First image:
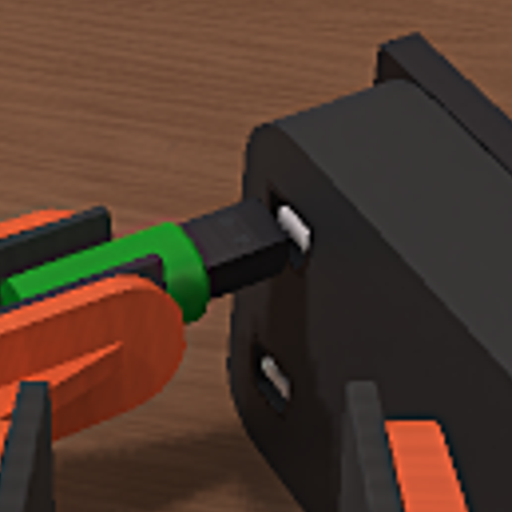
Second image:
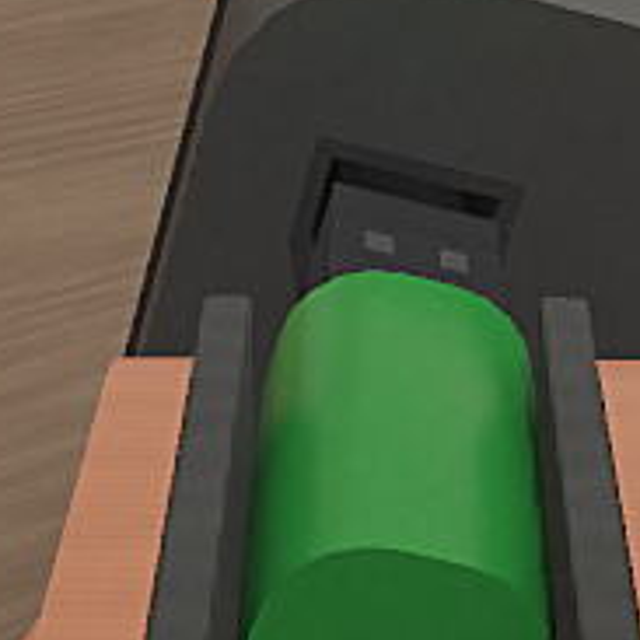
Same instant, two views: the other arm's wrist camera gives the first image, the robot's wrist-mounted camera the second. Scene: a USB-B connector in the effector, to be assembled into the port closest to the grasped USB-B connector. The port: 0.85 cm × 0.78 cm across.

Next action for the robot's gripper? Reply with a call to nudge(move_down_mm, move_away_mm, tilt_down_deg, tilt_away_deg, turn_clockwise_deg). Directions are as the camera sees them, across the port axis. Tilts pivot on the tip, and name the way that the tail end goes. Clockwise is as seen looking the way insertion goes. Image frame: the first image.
nudge(0.0, 0.0, 0, 0, 0)

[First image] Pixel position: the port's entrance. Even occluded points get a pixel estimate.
(287, 232)

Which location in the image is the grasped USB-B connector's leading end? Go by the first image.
(272, 237)

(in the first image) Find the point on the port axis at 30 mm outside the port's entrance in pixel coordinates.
(65, 314)

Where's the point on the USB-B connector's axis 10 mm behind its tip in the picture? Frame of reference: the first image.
(201, 264)

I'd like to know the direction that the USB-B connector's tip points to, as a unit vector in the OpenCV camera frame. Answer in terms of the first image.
[0.87, -0.29, 0.40]

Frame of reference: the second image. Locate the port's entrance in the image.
(396, 248)

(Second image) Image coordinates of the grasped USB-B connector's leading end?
(395, 267)

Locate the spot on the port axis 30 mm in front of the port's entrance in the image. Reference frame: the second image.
(394, 600)

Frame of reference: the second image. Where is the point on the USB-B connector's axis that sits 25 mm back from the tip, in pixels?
(394, 555)

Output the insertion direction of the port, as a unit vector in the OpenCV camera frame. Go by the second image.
[0.01, -0.30, 0.95]

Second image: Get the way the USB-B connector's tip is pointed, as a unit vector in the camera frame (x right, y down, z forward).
[0.01, -0.30, 0.95]

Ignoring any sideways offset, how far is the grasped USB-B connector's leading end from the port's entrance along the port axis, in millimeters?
2 mm

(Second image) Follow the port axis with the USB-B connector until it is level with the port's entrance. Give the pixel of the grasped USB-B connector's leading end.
(395, 248)

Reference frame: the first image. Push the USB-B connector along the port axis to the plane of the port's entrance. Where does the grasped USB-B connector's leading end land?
(287, 232)
